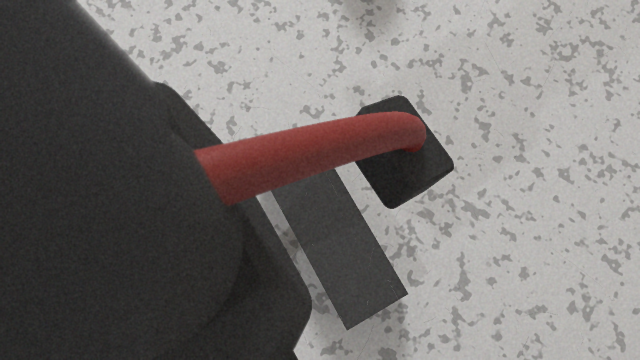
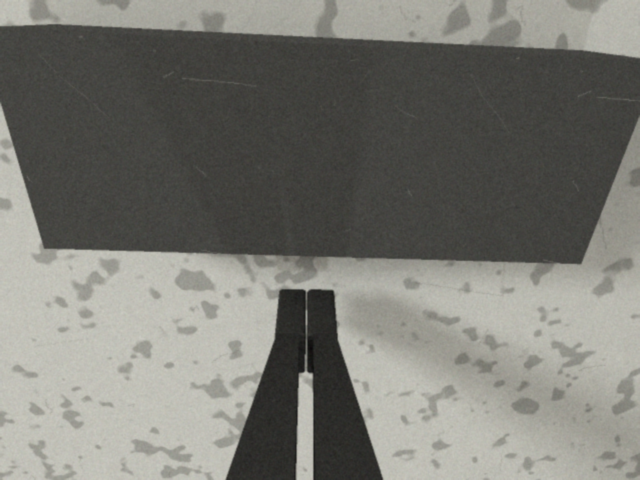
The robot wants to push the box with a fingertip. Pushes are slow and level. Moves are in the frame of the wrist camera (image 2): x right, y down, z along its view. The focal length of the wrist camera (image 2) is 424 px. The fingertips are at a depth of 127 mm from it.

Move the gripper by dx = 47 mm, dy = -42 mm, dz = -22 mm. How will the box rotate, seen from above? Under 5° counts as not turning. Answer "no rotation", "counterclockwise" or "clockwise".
counterclockwise

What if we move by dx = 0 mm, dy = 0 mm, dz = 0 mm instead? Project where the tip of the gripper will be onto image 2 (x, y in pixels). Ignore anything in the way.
(306, 308)

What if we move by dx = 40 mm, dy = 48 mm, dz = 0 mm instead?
(439, 466)
